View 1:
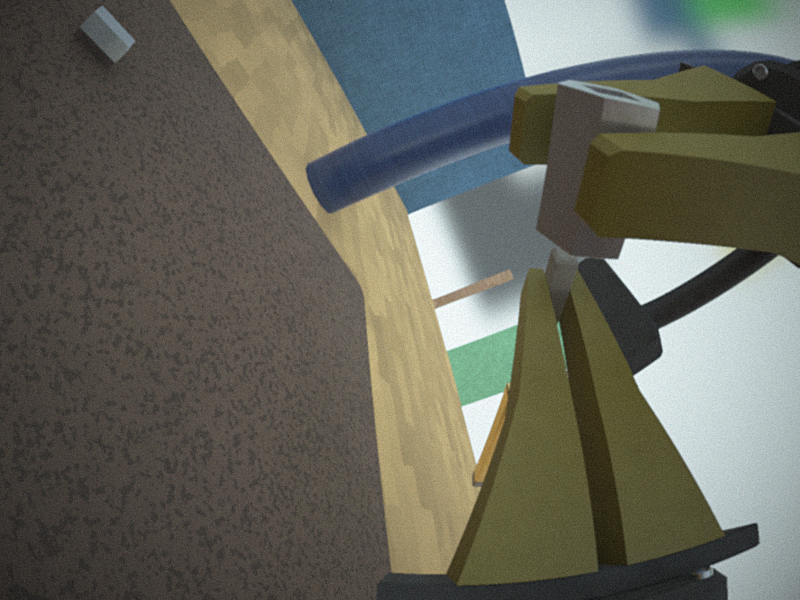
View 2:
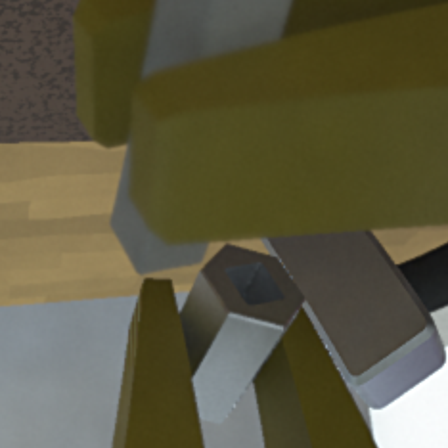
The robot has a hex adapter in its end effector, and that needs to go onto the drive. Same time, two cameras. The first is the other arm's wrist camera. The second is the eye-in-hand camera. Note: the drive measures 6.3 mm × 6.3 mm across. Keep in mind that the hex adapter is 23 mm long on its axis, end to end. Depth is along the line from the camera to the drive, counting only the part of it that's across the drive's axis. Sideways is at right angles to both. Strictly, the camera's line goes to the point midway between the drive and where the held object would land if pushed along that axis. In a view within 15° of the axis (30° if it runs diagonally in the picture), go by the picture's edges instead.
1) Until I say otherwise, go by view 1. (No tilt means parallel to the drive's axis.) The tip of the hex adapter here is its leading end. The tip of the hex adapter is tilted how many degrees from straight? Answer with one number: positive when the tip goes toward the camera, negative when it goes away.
+4°

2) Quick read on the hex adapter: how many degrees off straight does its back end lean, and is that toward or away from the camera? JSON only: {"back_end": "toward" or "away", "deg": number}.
{"back_end": "away", "deg": 4}

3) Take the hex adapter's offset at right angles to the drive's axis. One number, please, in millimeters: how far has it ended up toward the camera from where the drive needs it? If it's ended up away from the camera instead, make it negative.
+30 mm

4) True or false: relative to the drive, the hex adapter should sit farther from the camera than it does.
True

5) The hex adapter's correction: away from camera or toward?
Away from the camera.
